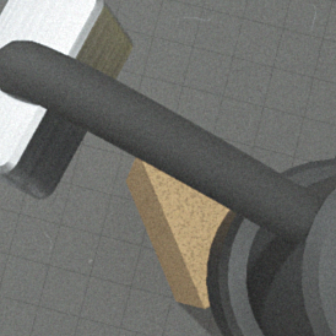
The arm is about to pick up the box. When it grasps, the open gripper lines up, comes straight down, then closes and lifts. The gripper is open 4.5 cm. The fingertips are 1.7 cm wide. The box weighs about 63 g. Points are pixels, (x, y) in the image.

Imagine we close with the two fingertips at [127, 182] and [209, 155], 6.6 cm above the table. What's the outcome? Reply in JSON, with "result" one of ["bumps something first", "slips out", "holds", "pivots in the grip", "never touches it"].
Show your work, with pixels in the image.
Way in: clear.
The fingers overlap it by 3.3 cm from their tips.
Width at the pads: 3.2 cm
Once gripped, the pads press on it head-on.
Weight: about 63 g
Center of mass: [186, 224], 3.0 cm horizontally from the middle of where it's gripped
The pads can hold that.
Answer: {"result": "holds"}
